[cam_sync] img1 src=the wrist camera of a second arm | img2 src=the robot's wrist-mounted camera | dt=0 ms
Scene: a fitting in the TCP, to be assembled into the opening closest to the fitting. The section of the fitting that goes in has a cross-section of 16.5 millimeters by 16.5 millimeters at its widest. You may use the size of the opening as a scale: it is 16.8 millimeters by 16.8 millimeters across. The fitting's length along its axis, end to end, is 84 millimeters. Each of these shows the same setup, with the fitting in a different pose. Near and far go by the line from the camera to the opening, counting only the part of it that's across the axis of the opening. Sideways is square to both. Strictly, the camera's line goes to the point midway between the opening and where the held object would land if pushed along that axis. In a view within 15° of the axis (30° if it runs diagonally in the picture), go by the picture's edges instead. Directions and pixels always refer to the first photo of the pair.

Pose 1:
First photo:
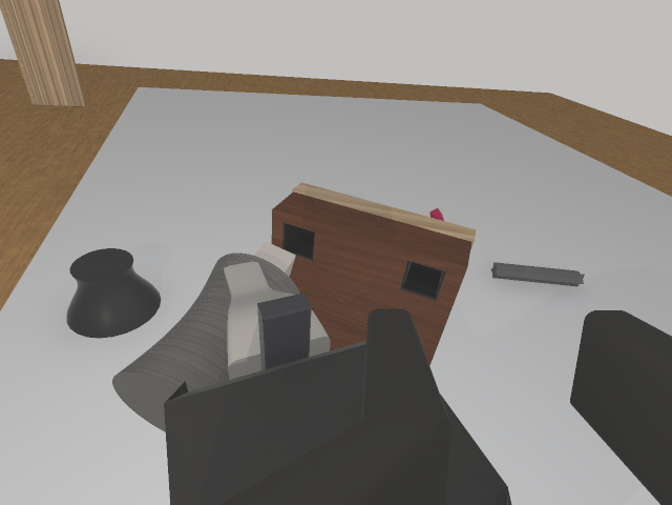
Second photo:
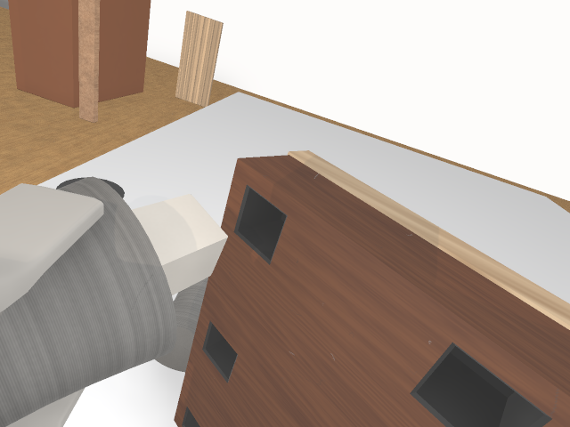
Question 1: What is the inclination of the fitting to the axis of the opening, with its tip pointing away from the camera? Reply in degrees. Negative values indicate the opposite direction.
-2
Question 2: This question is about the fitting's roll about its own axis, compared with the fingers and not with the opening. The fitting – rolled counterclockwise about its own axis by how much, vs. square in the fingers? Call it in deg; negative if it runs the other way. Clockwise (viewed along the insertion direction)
-14
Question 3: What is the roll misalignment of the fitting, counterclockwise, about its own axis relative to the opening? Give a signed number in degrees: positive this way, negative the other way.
-12
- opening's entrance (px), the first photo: [298, 241]
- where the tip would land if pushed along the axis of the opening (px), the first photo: [295, 241]

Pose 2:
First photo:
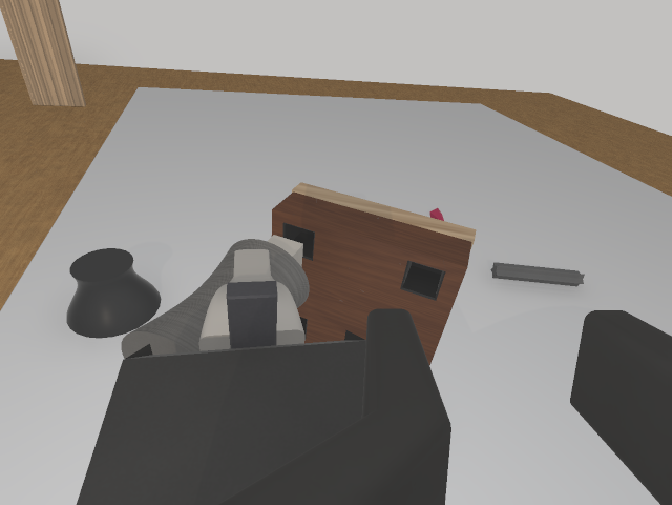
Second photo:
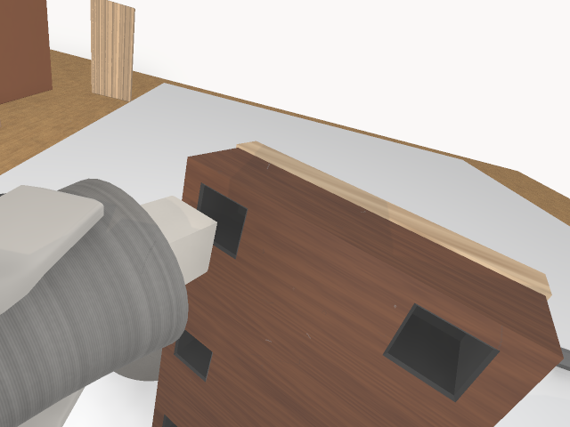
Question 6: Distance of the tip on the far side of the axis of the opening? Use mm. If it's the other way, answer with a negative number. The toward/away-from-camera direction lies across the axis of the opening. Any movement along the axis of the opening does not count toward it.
0.0
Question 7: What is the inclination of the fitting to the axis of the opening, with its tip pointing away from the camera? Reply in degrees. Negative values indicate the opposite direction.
0
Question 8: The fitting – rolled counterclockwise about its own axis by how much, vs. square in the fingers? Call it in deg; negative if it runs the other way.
0
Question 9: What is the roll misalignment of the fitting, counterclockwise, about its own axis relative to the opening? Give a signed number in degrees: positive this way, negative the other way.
0
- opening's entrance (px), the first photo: [298, 241]
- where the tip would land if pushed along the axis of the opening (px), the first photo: [298, 241]
